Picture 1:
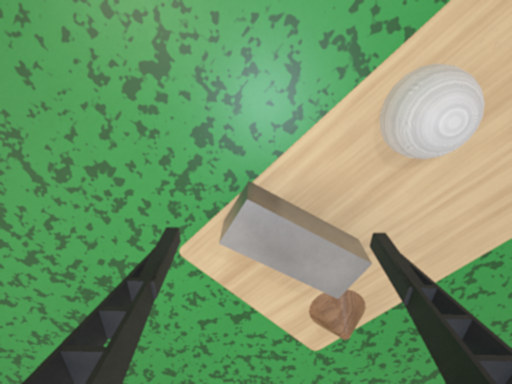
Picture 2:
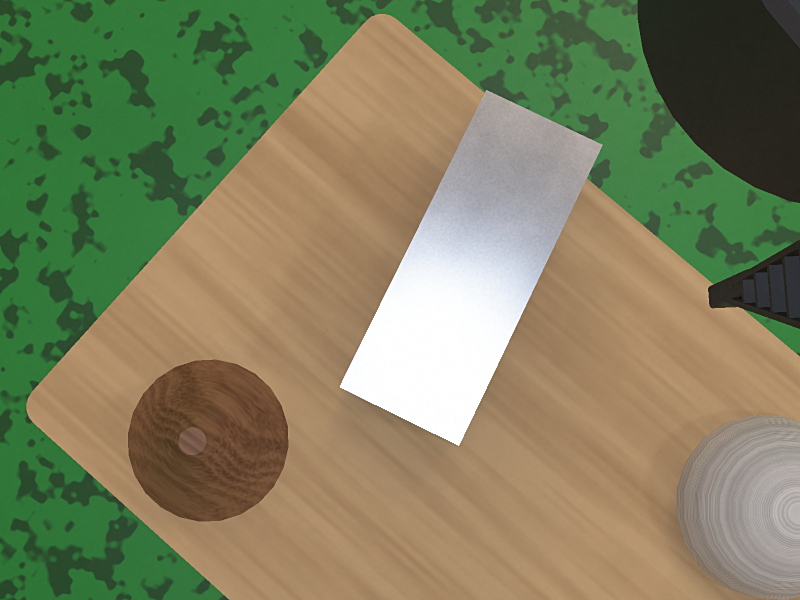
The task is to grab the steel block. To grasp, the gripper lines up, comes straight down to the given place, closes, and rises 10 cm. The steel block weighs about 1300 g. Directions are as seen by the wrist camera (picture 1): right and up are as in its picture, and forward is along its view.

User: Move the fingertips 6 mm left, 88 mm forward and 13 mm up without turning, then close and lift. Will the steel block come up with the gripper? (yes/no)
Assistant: no

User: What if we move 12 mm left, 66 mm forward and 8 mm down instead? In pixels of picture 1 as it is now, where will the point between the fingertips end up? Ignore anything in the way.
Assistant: [250, 233]

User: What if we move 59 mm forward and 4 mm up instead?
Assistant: [269, 217]
